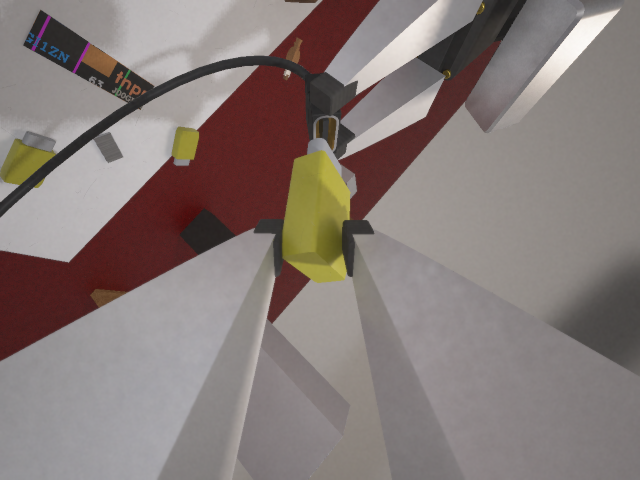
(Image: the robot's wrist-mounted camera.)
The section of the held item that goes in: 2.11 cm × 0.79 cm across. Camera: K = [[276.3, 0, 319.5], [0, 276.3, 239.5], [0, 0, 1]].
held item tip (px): (325,156)
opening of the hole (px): (325,136)
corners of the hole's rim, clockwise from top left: (316,118), (337,116), (333,152), (315,153)
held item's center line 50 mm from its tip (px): (316,262)
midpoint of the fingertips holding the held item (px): (314,234)
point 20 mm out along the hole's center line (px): (332,174)
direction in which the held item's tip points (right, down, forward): [0.08, -0.87, 0.48]
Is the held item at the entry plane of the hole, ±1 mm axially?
no
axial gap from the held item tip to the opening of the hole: 10.2 mm
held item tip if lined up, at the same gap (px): (329,155)
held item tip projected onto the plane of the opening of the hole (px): (322,137)
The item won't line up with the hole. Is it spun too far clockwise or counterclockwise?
It's spun 28° too far counterclockwise.
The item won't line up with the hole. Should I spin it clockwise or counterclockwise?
Spin it 28° clockwise.
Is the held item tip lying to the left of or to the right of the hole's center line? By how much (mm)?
left, 1.5 mm
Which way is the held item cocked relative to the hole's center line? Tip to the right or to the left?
right
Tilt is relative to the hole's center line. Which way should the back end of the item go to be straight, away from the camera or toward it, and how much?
Away from the camera, 10 degrees.
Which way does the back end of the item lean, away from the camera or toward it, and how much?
Toward the camera, 10 degrees.
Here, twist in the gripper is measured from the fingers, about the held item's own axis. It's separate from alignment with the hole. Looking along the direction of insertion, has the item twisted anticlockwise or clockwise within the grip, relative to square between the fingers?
anticlockwise
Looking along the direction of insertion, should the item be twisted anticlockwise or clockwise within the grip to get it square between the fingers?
clockwise
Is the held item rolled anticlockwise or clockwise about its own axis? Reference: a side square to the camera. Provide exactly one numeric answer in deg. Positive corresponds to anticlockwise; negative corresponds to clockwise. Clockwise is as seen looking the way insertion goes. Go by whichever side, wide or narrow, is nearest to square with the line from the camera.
30
